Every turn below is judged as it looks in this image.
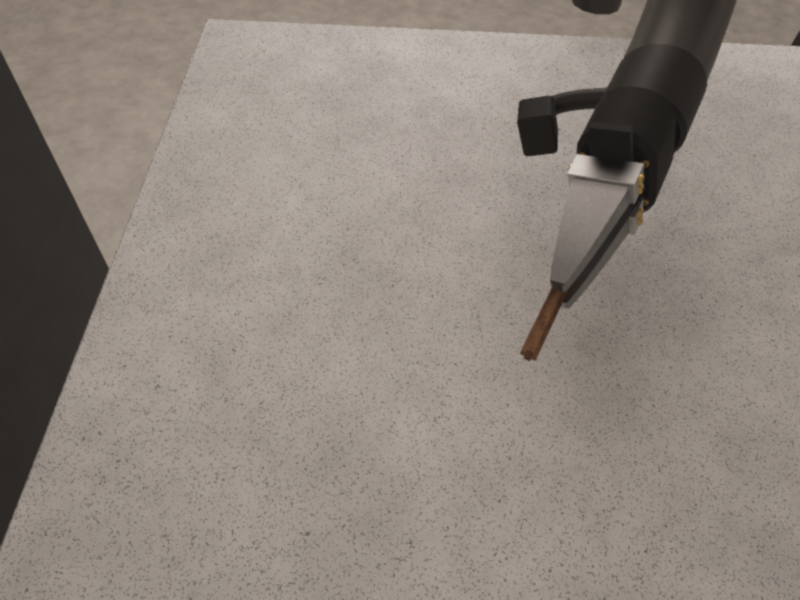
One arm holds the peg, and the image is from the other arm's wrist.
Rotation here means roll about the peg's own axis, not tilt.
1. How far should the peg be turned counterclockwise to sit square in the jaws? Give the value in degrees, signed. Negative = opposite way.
17
